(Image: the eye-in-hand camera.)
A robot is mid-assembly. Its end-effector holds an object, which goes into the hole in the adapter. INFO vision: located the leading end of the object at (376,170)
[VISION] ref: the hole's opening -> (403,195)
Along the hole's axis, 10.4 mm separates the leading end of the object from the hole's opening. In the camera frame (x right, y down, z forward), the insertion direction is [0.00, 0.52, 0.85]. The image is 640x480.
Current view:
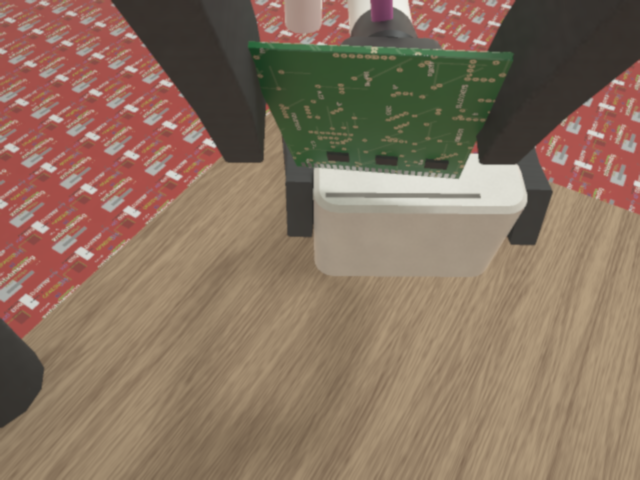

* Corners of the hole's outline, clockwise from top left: (326,192), (479,193), (480,198), (326,197)
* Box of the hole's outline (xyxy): [326, 192, 480, 198]
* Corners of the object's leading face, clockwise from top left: (299,161), (457,174), (456,179), (298,166)
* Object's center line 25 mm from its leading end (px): (374,137)
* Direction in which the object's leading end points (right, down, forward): [0.12, 0.21, 0.97]
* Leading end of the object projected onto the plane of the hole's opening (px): (373,190)
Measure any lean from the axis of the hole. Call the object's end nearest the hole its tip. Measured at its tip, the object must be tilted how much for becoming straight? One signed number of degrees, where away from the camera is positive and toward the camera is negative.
-20°
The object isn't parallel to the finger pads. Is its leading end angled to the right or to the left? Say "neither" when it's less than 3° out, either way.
Right
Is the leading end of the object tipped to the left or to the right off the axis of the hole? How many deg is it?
3° right
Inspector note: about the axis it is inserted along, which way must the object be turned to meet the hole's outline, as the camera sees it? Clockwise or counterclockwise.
counterclockwise
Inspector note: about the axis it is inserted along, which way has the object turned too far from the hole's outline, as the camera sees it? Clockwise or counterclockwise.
clockwise
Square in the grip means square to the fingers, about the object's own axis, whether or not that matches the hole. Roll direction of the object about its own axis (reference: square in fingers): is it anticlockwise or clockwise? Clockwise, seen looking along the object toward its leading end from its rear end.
Clockwise
